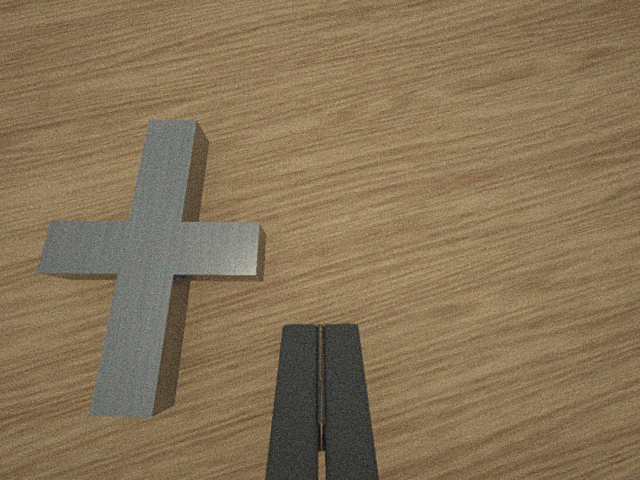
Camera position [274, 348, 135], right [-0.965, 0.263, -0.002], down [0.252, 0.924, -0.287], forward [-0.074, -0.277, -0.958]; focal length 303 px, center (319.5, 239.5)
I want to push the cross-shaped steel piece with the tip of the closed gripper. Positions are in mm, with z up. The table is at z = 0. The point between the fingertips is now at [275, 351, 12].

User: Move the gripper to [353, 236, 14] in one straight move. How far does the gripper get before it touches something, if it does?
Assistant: About 33 mm

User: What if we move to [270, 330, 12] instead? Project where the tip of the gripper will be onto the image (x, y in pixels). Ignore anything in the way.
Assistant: [317, 282]

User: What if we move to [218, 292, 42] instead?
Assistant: [429, 129]
